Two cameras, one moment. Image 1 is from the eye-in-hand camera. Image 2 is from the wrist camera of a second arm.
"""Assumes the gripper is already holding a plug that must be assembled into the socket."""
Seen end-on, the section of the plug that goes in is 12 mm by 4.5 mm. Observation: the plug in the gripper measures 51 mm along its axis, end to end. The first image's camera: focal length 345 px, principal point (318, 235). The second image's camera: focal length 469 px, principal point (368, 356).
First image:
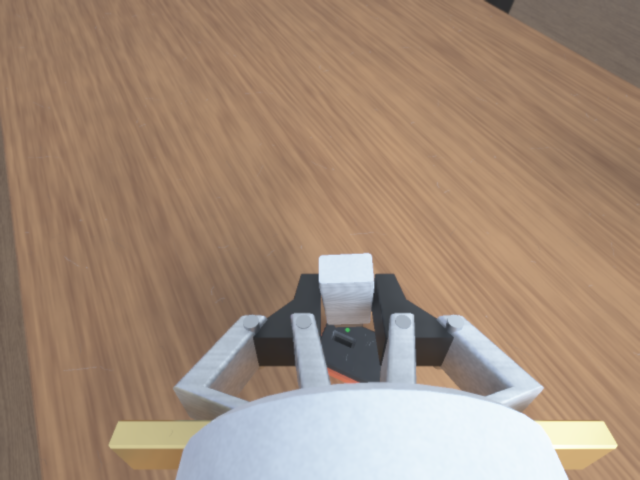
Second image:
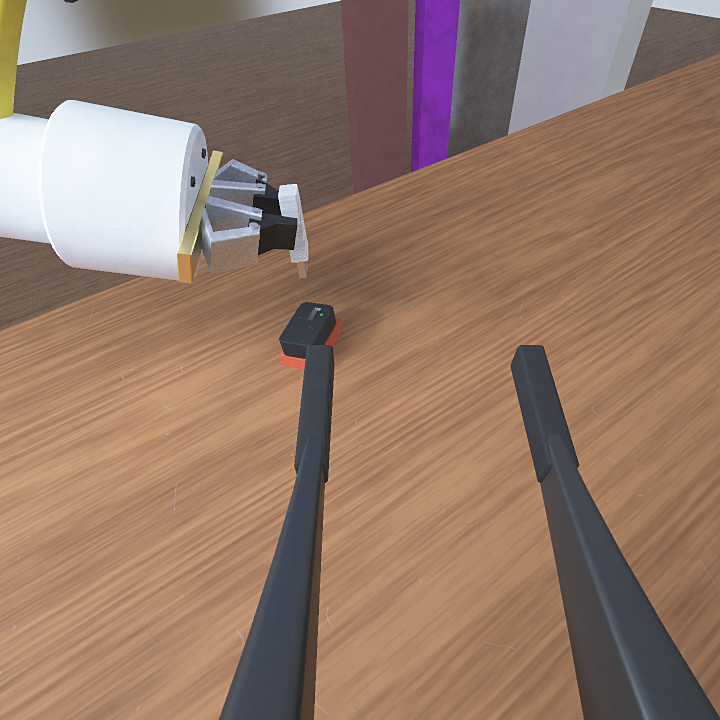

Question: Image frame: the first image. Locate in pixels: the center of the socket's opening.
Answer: (343, 339)
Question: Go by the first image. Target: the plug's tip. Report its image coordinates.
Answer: (348, 321)
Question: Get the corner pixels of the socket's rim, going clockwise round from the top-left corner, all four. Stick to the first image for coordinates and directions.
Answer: (334, 330), (356, 339), (353, 349), (330, 339)
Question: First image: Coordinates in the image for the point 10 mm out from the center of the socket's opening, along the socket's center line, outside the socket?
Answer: (345, 334)
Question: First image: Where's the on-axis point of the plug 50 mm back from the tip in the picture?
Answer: (345, 269)
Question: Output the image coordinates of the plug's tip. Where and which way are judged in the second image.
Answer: (303, 273)
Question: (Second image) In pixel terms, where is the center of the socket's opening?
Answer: (314, 313)
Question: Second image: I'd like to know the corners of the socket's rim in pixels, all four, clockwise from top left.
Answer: (314, 307), (321, 308), (313, 320), (306, 319)
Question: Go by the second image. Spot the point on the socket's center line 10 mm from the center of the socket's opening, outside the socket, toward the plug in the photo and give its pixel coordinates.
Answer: (311, 302)
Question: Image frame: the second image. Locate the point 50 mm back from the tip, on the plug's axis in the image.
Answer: (288, 192)
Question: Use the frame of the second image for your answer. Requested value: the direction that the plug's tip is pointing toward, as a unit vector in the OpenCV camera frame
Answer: [0.08, 0.76, 0.64]
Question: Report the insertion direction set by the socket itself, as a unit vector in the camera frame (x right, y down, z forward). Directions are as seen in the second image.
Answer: [0.11, 0.69, 0.71]
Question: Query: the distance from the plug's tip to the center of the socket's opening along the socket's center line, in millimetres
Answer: 32.7 mm
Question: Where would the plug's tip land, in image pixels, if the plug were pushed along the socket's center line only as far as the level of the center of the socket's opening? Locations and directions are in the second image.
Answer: (313, 314)
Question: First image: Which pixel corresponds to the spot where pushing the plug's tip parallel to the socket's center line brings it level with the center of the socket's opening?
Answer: (343, 339)
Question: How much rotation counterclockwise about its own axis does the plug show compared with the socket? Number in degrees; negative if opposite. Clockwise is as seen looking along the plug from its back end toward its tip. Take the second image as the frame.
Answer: 24
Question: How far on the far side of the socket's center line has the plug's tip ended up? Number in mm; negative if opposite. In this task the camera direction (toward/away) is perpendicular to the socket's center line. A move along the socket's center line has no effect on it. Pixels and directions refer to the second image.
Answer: 0.0
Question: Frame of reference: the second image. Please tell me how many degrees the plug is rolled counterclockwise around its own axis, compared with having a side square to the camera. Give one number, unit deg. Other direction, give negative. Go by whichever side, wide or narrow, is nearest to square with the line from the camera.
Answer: -7
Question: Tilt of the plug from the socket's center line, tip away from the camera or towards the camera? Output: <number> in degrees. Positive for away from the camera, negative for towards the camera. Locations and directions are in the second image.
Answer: -5
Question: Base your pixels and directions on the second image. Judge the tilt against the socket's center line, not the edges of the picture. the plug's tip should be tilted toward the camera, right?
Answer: no
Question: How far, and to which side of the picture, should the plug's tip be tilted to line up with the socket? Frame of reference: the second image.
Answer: 3° to the right
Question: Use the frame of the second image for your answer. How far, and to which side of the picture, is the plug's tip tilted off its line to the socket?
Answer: 3° to the left
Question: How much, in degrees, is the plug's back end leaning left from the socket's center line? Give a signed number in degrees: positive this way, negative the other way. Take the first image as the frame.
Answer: 5
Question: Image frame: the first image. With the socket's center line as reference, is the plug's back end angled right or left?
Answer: Left
